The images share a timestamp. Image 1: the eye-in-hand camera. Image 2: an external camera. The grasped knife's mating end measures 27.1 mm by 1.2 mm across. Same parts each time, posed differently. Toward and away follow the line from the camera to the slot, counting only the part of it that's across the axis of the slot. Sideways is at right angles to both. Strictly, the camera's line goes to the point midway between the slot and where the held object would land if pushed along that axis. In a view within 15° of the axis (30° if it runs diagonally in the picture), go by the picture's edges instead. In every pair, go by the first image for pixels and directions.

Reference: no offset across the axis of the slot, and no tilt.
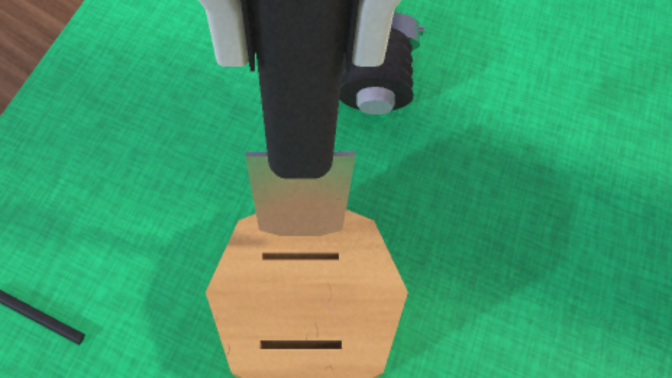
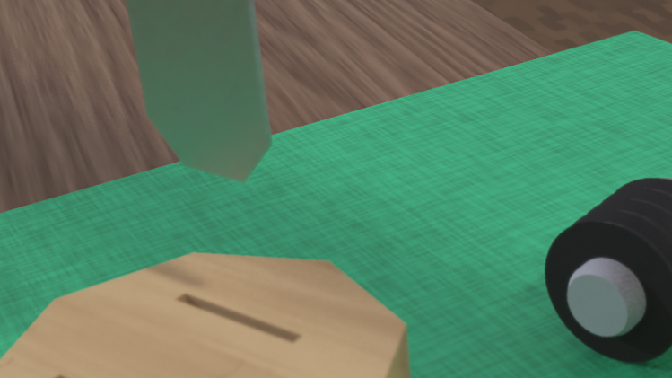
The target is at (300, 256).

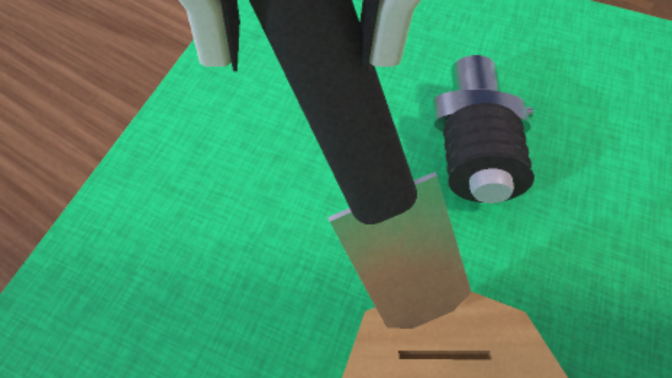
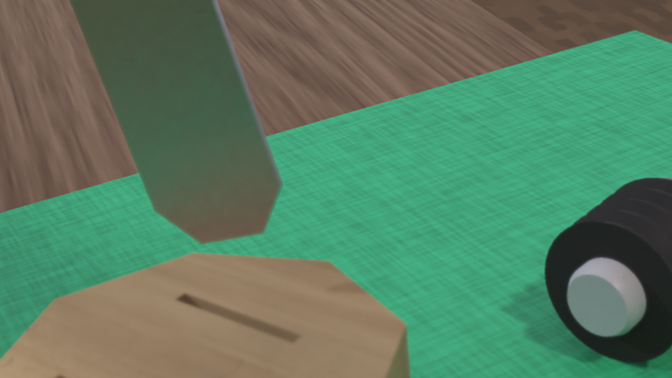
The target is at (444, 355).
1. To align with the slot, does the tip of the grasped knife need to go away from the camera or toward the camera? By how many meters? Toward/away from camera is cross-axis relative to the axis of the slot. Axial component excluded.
toward, 0.0034 m
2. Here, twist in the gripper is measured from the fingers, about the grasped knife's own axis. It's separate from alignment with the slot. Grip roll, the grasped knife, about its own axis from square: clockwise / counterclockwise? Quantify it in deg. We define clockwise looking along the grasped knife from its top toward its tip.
counterclockwise, 16°
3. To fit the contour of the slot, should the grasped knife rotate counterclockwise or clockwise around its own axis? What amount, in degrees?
clockwise, 16°
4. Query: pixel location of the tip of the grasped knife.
(432, 319)

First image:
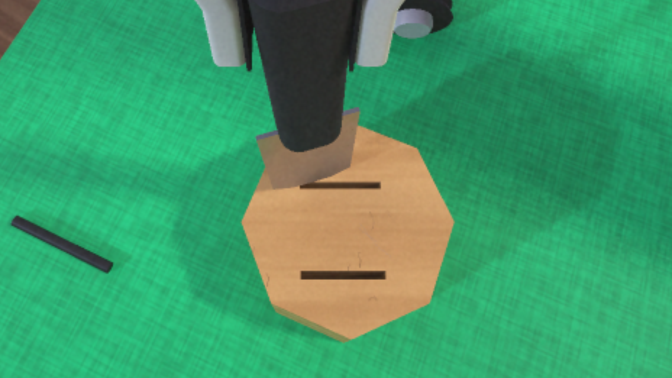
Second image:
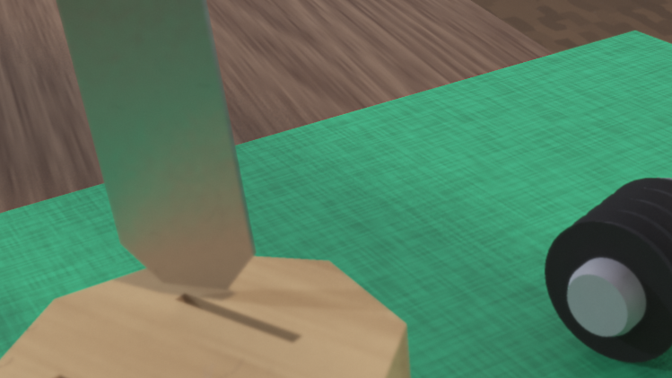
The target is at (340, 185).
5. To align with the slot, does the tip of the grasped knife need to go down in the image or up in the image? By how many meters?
down, 0.0006 m
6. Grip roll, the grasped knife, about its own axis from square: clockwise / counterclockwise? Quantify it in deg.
counterclockwise, 16°
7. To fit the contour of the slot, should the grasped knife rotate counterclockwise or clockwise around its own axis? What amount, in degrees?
clockwise, 16°
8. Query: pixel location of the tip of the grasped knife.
(311, 181)

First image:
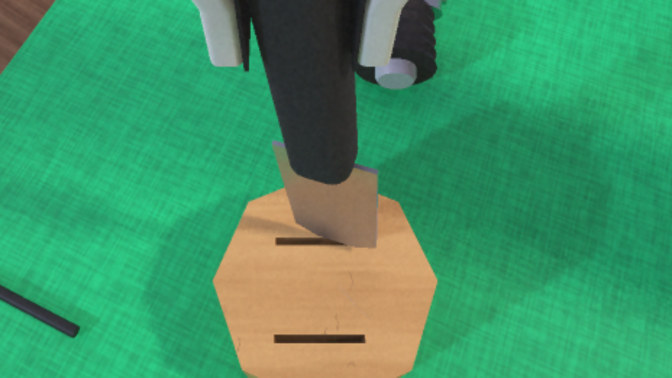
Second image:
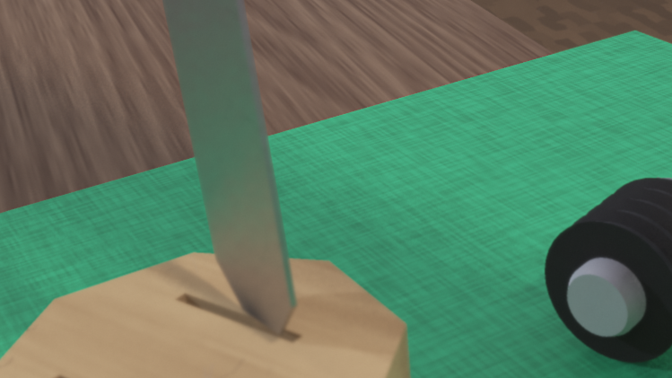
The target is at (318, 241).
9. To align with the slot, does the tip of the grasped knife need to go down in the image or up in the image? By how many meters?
0.0000 m
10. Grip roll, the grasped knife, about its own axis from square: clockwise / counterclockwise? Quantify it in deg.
clockwise, 19°
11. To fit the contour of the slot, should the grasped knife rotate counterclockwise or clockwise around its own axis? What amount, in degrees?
counterclockwise, 19°
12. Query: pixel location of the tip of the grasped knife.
(336, 240)

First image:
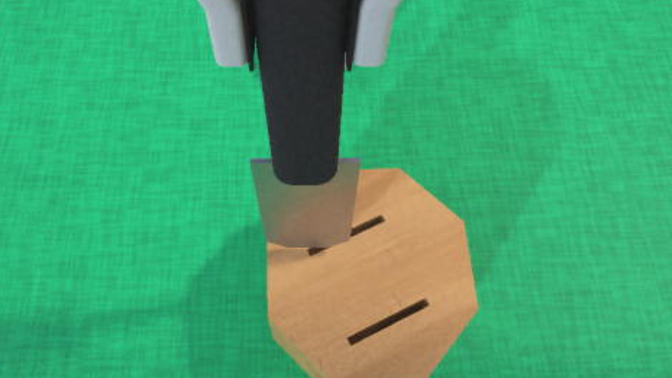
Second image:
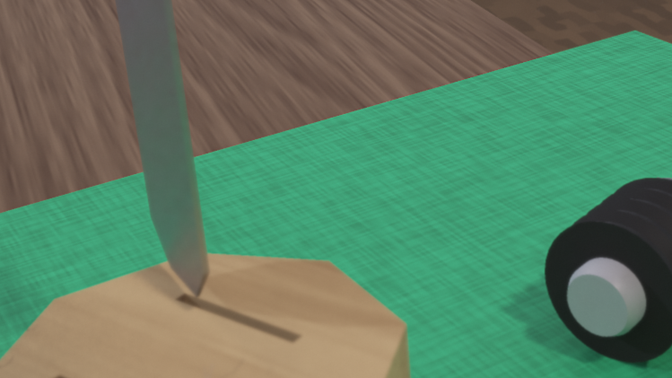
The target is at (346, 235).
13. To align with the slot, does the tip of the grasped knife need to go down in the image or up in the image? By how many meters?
up, 0.0045 m
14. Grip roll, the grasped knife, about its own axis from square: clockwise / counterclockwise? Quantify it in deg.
0°
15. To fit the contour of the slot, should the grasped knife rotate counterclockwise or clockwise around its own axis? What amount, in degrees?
counterclockwise, 25°
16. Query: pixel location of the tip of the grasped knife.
(307, 246)
